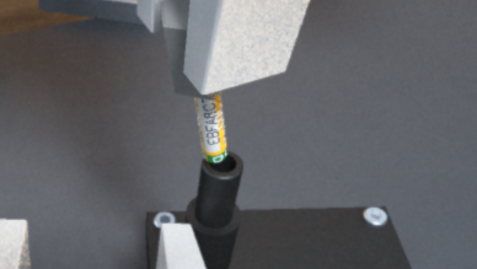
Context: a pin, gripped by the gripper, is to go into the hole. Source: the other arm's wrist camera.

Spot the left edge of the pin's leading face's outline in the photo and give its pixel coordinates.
[206, 155]
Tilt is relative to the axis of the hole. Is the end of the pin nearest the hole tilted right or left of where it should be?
right
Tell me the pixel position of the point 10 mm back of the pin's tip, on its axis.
[210, 122]
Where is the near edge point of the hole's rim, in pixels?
[221, 172]
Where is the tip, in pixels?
[215, 155]
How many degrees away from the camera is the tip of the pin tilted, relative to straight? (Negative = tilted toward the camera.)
6°
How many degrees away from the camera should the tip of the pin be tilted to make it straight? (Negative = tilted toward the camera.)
-6°
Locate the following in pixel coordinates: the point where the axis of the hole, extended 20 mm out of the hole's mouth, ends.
[236, 86]
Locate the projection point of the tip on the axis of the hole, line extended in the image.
[223, 159]
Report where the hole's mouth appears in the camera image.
[222, 162]
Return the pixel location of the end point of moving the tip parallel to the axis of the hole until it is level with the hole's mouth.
[214, 158]
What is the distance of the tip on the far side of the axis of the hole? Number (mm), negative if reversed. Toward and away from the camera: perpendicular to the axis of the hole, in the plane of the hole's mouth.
0.8
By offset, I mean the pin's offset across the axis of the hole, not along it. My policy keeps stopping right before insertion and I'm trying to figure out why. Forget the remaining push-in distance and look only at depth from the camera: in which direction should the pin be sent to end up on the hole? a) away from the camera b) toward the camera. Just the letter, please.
b
